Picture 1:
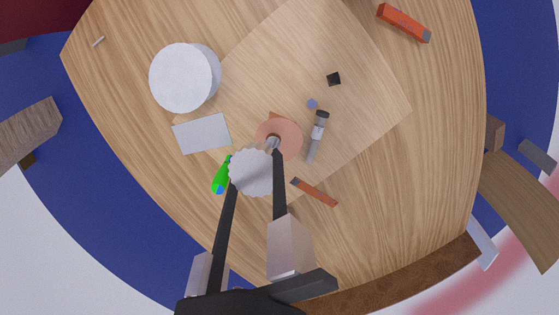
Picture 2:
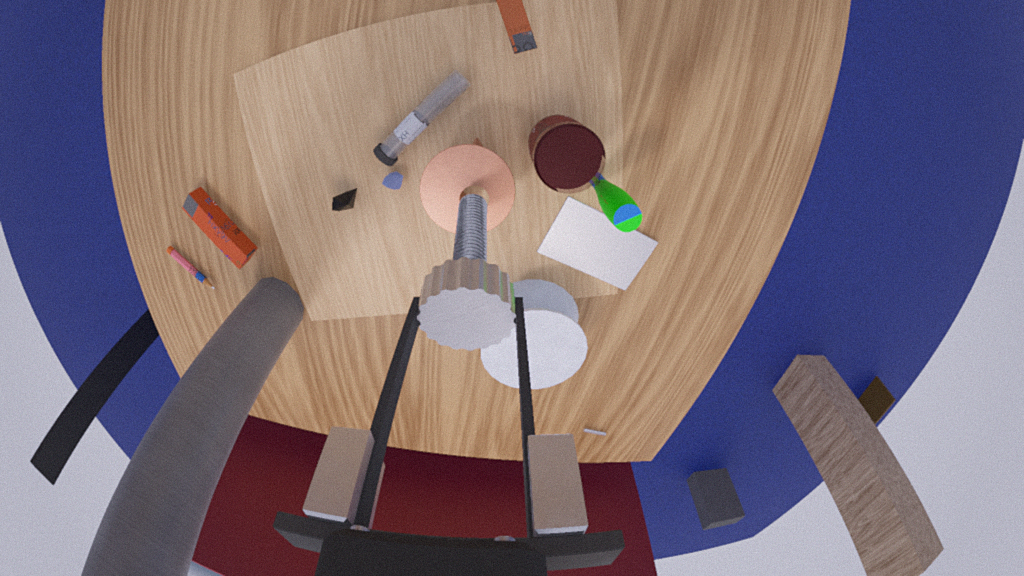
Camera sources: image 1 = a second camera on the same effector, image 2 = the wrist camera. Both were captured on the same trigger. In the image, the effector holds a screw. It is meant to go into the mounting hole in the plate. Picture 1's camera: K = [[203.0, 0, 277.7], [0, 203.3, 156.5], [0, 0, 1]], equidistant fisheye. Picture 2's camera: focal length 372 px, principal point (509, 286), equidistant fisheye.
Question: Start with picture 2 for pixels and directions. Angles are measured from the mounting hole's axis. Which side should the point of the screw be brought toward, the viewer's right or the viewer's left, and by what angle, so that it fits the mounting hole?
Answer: The viewer's right, 4°
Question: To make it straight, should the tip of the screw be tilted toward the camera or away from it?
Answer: The tip should be tilted 13° away from the camera.
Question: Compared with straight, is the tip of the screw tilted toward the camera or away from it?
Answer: The tip is tilted 13° toward the camera.
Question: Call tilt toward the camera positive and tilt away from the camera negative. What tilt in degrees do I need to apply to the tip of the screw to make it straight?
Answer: -13°
